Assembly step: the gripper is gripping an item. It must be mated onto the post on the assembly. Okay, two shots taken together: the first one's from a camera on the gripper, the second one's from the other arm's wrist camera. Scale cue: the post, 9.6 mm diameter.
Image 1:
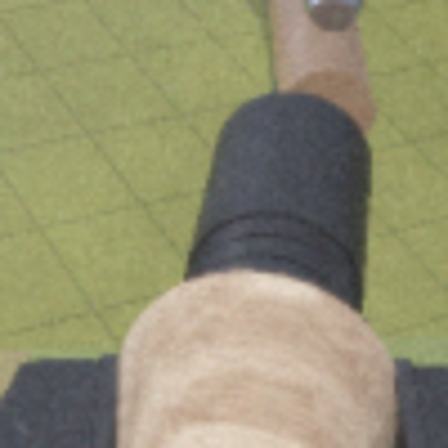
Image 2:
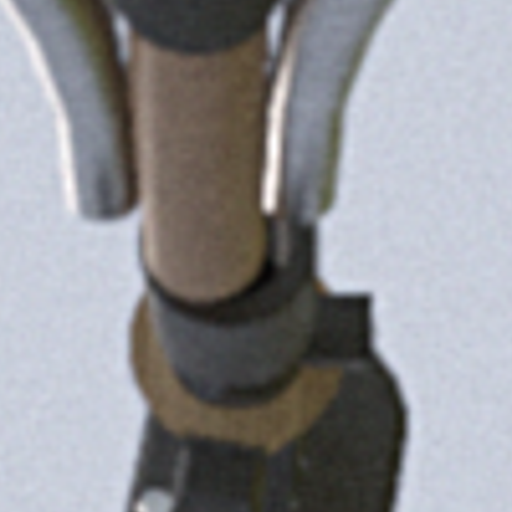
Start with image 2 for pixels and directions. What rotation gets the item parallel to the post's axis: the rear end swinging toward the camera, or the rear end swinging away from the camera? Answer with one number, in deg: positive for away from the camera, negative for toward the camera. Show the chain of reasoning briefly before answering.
Leading end at (227, 240)
50 mm back along its center line: (239, 376)
If it were straight, that would be at (227, 433)
The difference has a component of 56.0 px away from the camera
At about 9.06 px/mm, that's 56.0 / 9.06 = 6.2 mm
Its rear end leans asin(6.2 / 50) = 7° that way, so its leading end points toward the camera
=> -7
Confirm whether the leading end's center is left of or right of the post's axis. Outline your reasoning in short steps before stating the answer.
Leading end at (227, 240), post at (203, 244)
Gap along the axis ≈ 7.2 mm
Pushed straight on, it lands at (227, 204)
Its miss has a component of 24.9 px right
Scale that way ≈ 12.5 px/mm
Offset = 24.9 / 12.5 = 2.0 mm
=> right
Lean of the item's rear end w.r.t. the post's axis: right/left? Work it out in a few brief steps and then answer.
Leading end at (227, 240)
50 mm back along its center line: (239, 376)
If it were straight, that would be at (227, 433)
The difference has a component of 13.4 px right
At about 9.61 px/mm, that's 13.4 / 9.61 = 1.4 mm
Its rear end leans asin(1.4 / 50) = 2° that way, so its leading end points left
=> right
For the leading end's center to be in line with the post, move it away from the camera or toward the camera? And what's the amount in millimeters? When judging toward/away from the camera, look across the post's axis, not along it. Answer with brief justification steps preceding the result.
Image 2: leading end at (227, 240), post at (203, 244)
Image 1: leading end at (293, 159), post at (327, 112)
Let g be the gap along the axis, d the offset away from image 2's camera, and s the offset to the right in image 2
s ≈ 2.0 mm
In image 2 it looks -0.3 mm out along the axis: 0.4 g - 0.92 d + 0.01 s = -0.3
In image 1 it looks -3.9 mm across the axis (right is positive): -0.94 d - 0.34 s = -3.9
Solving: g = 7.1 mm, d = 3.4 mm
=> toward, 3.4 mm
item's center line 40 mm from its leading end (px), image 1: (251, 432)
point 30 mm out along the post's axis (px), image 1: (353, 285)
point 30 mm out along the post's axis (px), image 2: (206, 374)
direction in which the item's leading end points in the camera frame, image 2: [-0.03, -0.26, -0.97]
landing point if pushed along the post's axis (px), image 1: (289, 123)
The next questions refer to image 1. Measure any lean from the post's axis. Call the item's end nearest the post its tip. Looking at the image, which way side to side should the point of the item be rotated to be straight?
Left
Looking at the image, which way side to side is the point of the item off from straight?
Right
